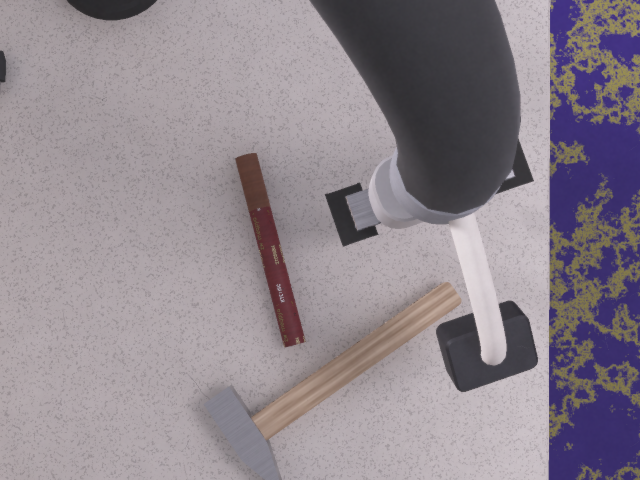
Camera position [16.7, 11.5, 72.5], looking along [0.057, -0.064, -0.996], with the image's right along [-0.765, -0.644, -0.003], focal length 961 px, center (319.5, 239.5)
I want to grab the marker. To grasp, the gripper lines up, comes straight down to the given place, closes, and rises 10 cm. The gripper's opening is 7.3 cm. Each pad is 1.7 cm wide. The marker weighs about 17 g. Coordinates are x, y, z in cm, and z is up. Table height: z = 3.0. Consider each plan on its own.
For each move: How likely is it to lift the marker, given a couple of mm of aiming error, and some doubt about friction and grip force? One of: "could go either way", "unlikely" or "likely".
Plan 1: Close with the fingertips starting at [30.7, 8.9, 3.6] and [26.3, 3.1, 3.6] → likely
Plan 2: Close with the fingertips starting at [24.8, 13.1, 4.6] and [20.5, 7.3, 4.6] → unlikely
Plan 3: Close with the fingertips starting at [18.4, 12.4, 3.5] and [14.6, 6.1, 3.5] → unlikely
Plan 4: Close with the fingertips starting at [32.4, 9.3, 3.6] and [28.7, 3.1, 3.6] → unlikely
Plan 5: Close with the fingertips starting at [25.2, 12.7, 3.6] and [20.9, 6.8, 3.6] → likely
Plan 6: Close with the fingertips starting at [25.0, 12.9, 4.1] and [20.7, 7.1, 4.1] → could go either way
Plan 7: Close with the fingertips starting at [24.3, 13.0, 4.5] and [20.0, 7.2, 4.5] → unlikely
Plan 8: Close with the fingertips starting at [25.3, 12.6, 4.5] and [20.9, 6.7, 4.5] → unlikely
